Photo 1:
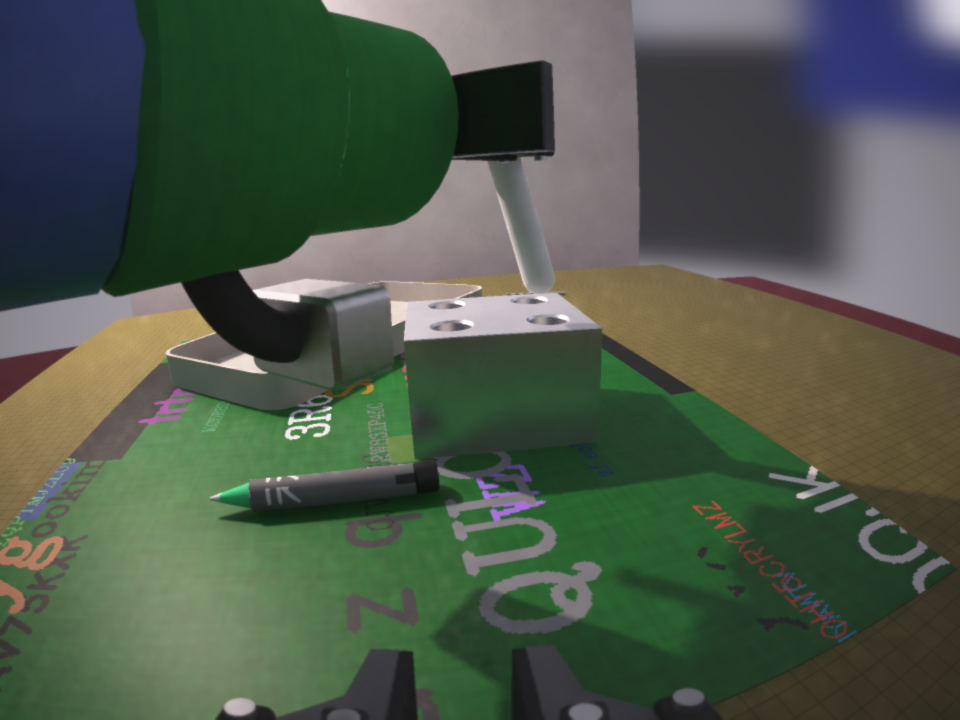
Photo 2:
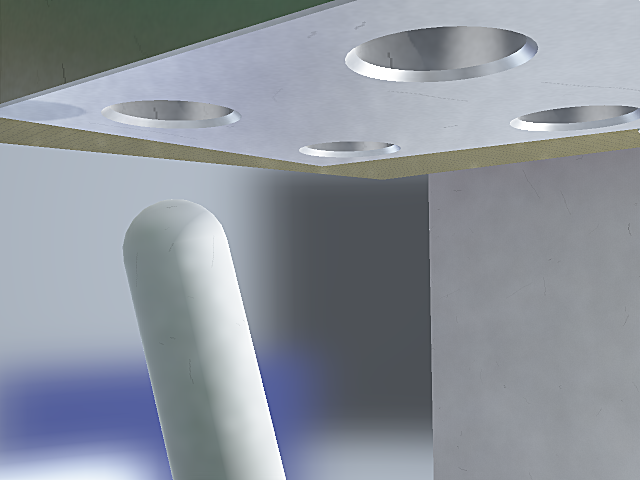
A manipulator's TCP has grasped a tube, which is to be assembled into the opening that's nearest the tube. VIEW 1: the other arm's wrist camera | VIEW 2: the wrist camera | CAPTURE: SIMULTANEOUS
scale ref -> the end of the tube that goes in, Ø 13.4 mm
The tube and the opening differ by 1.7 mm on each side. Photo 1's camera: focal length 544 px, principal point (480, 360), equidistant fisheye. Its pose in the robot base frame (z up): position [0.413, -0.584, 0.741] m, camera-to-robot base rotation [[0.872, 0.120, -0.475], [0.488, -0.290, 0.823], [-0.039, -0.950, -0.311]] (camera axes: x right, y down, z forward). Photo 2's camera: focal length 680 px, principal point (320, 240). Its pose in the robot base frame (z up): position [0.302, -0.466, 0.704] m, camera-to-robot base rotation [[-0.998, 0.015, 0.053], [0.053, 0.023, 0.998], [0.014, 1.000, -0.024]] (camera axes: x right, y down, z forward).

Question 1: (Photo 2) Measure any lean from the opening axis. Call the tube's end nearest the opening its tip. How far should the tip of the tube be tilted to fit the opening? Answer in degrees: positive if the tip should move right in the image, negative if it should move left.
+12°
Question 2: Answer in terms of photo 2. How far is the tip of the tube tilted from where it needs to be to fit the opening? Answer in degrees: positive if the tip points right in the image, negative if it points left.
-12°
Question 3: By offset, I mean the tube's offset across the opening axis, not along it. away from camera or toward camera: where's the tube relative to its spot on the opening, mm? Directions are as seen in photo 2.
toward camera, 5 mm
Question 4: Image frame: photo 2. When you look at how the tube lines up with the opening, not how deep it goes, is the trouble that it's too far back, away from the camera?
No
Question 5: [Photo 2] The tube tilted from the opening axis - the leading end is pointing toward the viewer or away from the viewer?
away
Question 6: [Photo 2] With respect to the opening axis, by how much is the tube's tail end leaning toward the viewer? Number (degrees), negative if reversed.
8
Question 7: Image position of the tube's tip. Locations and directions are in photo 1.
(542, 293)
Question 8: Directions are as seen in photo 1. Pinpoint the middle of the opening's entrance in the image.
(548, 319)
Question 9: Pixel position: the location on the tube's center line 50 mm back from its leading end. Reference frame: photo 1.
(509, 176)
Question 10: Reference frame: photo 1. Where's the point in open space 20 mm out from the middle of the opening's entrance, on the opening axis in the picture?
(547, 273)
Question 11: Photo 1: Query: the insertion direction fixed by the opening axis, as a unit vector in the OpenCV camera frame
[0.04, 0.95, 0.31]
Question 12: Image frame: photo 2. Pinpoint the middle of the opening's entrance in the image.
(172, 115)
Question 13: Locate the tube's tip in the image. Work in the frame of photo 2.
(164, 202)
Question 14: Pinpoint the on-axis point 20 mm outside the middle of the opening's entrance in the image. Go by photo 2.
(174, 261)
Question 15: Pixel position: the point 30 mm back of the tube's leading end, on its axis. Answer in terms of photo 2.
(218, 431)
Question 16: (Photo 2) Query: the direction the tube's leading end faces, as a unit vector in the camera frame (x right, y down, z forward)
[-0.25, -0.96, 0.11]
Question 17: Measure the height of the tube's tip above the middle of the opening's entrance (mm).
12 mm
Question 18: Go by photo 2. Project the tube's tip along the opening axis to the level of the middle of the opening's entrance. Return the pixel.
(164, 108)
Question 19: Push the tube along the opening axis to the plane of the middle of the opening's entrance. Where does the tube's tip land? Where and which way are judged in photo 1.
(543, 322)
